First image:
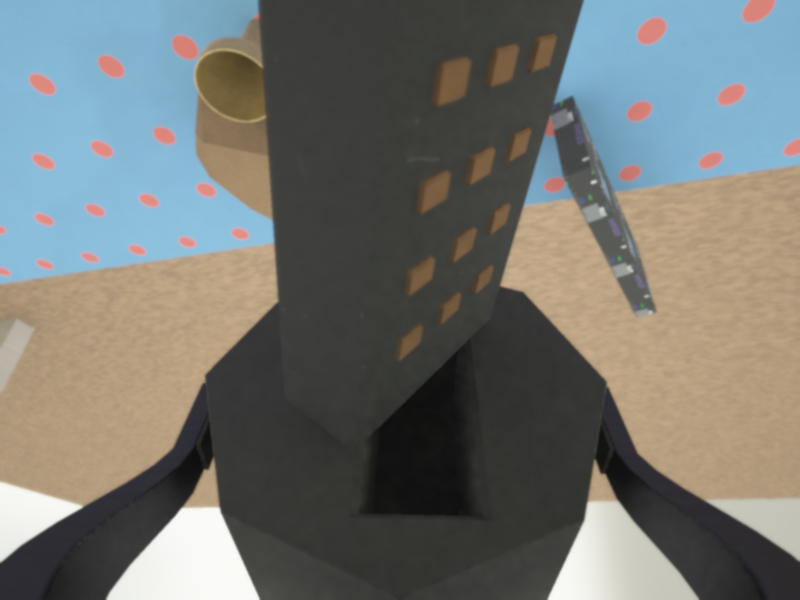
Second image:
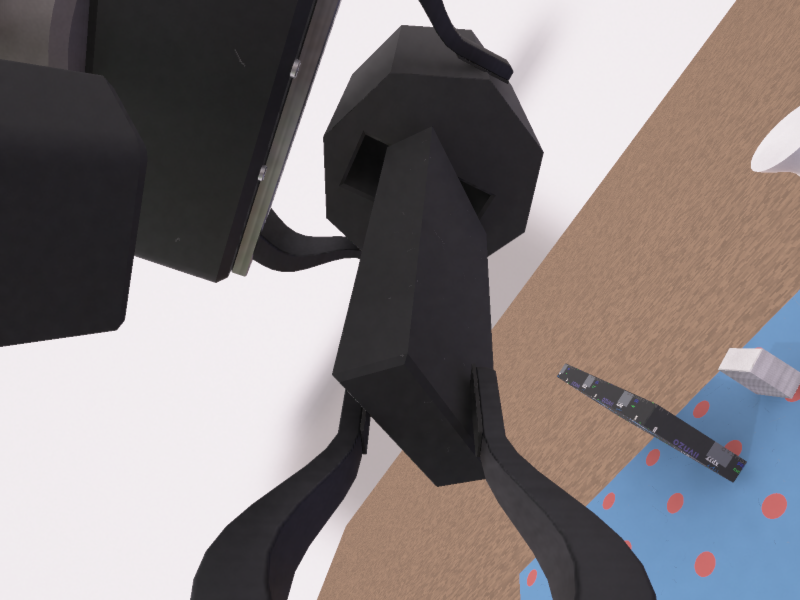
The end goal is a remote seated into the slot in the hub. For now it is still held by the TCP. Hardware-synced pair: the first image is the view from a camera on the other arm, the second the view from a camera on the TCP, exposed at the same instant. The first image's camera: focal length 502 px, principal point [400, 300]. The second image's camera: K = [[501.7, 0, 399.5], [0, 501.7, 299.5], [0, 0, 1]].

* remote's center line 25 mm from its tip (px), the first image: [415, 245]
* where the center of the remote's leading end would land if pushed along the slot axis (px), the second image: [439, 188]

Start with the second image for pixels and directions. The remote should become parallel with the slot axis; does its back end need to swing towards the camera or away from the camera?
towards

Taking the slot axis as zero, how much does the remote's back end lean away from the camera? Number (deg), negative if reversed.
5

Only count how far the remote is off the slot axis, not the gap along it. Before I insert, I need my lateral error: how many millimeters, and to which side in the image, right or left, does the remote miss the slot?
7 mm, right

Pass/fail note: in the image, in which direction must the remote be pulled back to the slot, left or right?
Left
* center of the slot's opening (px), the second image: [417, 190]
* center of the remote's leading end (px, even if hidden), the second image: [439, 191]

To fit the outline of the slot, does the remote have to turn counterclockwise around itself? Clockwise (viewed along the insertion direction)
yes

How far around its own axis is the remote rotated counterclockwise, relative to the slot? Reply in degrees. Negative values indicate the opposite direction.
-36
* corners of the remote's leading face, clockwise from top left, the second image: [392, 147], [430, 129], [481, 230], [447, 243]
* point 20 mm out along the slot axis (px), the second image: [416, 220]
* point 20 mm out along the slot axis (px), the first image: [422, 304]

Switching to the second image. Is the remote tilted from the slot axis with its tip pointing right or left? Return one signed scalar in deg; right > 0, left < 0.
3

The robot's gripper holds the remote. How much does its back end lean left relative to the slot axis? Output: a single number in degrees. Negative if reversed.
3
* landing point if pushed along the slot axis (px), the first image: [398, 364]

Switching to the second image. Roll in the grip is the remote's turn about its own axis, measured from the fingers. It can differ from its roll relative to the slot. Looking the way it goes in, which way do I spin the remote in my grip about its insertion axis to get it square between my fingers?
Clockwise

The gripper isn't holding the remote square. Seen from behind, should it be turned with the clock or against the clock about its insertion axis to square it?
It should be turned with the clock.
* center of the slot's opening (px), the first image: [419, 390]
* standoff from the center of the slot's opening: 2 mm
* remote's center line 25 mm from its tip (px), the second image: [436, 236]

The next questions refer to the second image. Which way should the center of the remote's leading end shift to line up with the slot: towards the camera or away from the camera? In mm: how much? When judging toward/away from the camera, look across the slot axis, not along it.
1 mm away

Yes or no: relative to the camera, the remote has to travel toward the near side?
No
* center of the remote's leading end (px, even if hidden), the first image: [398, 357]
